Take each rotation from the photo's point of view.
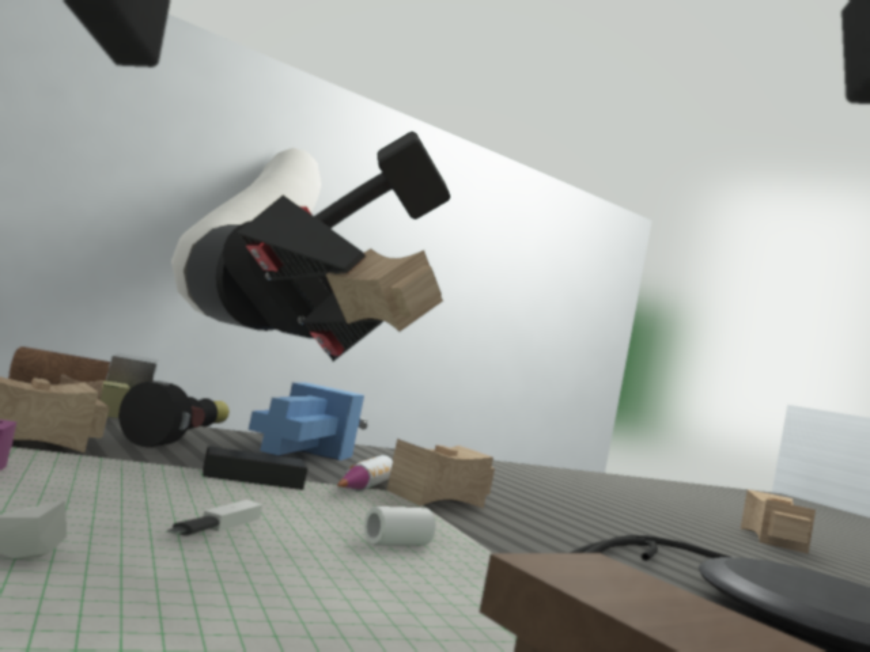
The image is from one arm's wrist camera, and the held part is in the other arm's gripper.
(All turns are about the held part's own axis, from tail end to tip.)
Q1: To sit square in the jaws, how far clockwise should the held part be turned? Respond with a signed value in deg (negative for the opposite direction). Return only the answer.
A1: -11
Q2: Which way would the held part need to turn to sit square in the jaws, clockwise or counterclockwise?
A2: counterclockwise
